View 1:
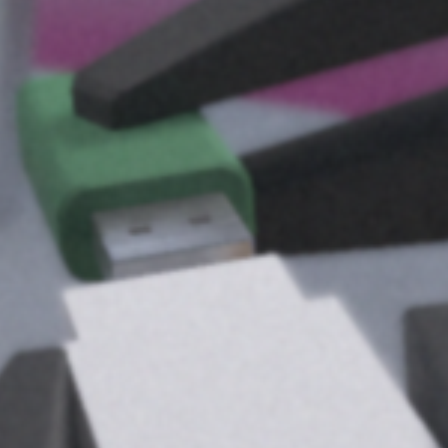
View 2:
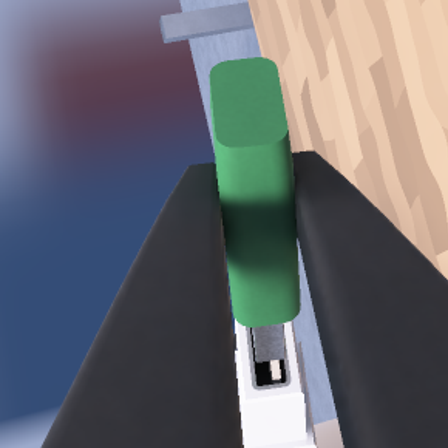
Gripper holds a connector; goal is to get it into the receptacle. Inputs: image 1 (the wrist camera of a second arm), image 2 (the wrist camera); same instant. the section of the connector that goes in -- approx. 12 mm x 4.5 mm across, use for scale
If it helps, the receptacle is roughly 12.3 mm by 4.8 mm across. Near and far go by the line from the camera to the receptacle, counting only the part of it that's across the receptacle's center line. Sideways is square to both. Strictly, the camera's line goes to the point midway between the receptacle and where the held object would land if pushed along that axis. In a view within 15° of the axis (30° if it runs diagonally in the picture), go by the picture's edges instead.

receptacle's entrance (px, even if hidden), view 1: (175, 326)
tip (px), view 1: (186, 274)
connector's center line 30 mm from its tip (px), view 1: (122, 161)
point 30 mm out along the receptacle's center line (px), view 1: (114, 199)
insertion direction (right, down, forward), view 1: [0.25, 0.26, -0.93]
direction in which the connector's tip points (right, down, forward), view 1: [0.27, 0.26, -0.93]
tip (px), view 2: (267, 327)
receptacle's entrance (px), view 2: (267, 350)
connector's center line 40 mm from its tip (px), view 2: (250, 139)
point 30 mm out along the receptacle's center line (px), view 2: (257, 227)
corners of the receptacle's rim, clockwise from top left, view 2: (249, 320), (278, 316), (287, 382), (256, 386)
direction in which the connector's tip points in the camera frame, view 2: [0.03, 0.80, 0.60]
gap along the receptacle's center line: 10 mm
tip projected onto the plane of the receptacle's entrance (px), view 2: (270, 366)
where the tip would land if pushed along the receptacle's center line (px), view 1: (210, 321)

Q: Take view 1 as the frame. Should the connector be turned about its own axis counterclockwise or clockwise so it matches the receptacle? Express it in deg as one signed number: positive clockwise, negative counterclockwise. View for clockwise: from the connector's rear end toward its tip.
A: 0.0

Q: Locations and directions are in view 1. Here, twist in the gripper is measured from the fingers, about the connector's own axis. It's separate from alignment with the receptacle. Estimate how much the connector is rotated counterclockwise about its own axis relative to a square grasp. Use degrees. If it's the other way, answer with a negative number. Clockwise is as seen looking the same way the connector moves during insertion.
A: 0.0

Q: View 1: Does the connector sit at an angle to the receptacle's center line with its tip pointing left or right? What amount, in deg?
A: right, 0.8°

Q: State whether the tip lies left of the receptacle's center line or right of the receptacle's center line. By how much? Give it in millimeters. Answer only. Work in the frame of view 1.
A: right, 3 mm
